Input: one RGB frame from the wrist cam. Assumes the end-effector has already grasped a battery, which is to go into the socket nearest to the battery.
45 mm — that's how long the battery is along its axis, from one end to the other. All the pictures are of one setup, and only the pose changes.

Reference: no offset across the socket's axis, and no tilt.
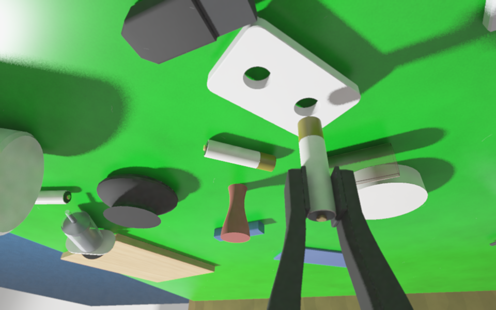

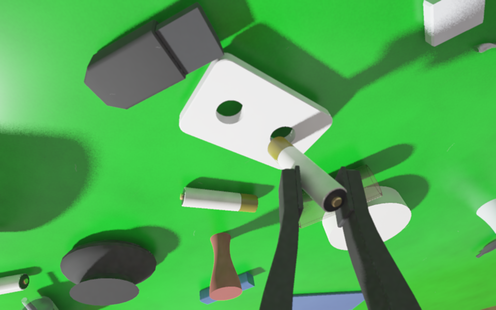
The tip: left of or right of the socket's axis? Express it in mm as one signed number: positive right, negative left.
-3.9
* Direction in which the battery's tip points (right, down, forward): [-0.37, -0.44, 0.82]
